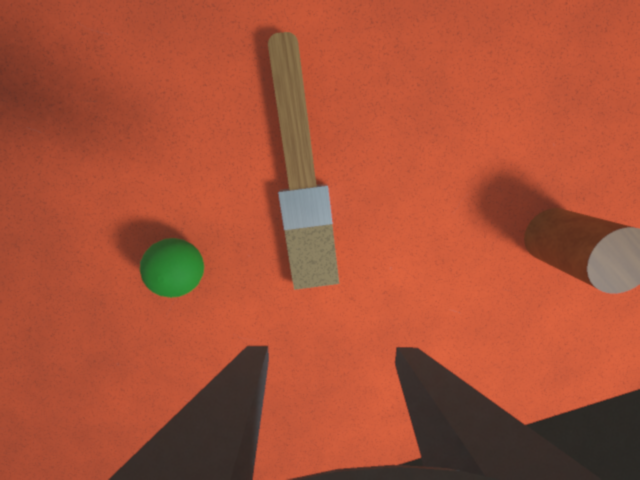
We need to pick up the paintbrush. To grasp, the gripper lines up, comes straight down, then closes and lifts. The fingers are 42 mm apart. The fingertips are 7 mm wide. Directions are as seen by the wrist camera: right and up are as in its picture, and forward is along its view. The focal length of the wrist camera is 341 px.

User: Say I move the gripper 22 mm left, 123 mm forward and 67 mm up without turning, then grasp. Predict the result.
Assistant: A finger hits the paintbrush on the way in.

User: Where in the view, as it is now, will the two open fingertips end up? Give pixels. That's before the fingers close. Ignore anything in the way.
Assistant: [263, 196] and [324, 198]

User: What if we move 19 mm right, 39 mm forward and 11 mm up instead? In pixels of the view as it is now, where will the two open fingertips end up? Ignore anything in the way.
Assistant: [325, 299] and [419, 301]

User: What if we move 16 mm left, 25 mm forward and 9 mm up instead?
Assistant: [239, 310] and [343, 311]

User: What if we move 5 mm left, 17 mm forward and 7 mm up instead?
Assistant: [263, 319] and [373, 320]
